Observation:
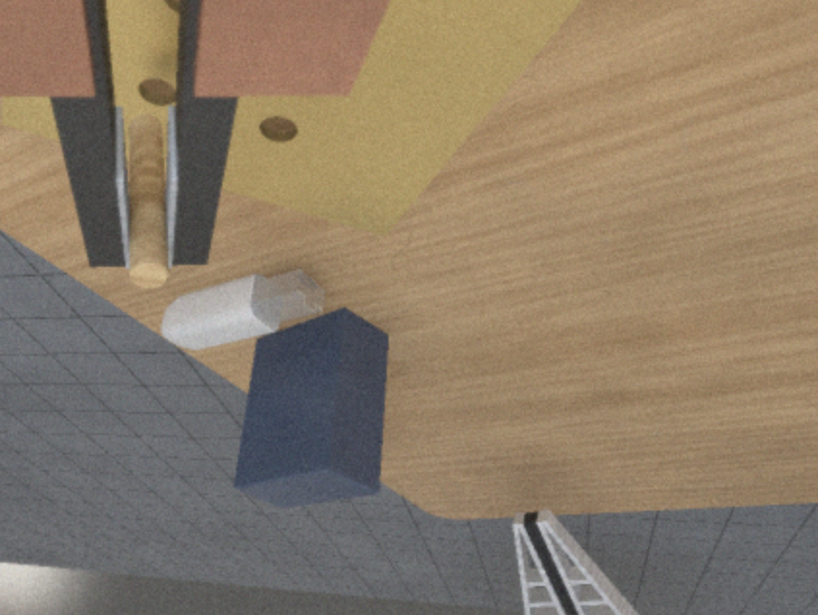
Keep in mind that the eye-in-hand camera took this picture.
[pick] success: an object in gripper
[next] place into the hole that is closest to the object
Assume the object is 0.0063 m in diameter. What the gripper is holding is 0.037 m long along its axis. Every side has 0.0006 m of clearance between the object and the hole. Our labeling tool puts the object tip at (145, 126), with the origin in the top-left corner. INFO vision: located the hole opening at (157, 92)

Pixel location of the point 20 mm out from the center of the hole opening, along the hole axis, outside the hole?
(135, 173)
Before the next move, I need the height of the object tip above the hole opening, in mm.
8 mm
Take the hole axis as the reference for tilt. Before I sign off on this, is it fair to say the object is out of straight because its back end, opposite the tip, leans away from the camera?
No
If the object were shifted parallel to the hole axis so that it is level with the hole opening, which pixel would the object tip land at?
(154, 96)
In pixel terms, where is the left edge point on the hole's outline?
(138, 86)
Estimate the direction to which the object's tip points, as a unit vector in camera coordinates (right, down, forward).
[-0.08, -0.75, 0.66]
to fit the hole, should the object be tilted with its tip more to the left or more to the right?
right
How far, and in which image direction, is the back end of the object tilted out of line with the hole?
11° to the right
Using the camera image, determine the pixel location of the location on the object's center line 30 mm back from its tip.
(148, 243)
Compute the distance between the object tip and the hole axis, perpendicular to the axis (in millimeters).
1 mm
